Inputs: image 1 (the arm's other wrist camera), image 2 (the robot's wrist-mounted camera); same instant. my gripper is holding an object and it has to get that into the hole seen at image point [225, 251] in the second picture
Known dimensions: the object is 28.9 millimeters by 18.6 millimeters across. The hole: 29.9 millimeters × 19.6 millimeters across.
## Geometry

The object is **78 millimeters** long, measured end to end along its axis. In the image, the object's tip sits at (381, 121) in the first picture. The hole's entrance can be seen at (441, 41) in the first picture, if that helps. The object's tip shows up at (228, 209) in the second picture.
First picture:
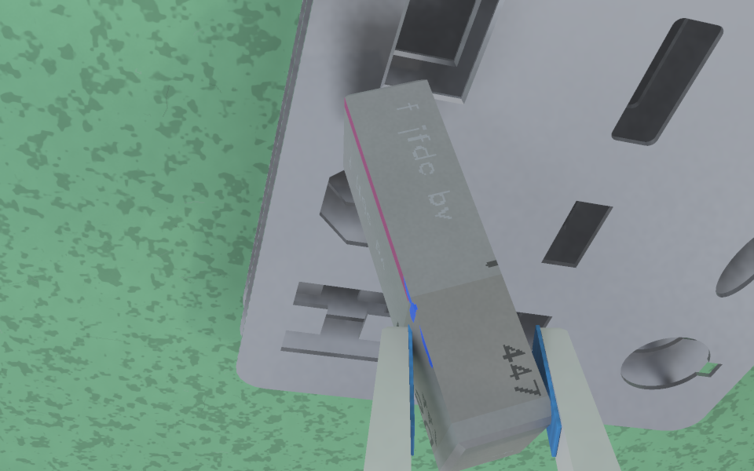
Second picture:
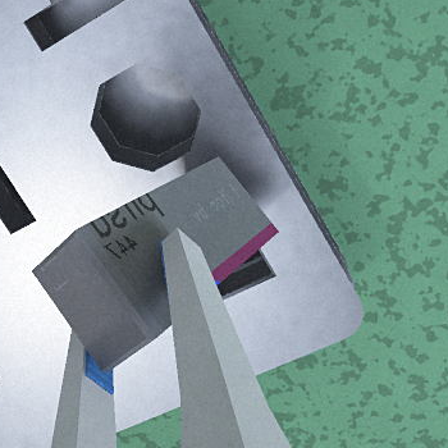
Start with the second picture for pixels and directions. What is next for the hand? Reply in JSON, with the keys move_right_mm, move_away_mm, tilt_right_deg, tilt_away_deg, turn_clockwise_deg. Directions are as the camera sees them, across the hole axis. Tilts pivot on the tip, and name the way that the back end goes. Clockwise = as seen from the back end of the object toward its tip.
{"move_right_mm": -1.4, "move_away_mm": 20.0, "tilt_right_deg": 24, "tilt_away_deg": 5, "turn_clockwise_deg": 14}
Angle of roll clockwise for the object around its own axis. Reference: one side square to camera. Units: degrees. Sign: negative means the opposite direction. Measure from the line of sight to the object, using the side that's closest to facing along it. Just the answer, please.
-4
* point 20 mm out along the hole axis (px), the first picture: (450, 91)
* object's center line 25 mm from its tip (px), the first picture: (413, 213)
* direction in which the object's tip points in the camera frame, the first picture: [-0.28, -0.87, 0.40]
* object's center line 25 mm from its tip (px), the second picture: (193, 233)
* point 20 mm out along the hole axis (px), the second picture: (225, 279)
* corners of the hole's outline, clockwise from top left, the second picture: (177, 227), (229, 202), (272, 274), (221, 298)
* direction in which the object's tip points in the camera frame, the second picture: [0.55, -0.21, 0.81]
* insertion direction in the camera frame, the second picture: [0.16, -0.30, 0.94]
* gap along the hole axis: 12 mm
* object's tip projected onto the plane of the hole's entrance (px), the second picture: (228, 195)
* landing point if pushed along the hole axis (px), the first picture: (379, 92)
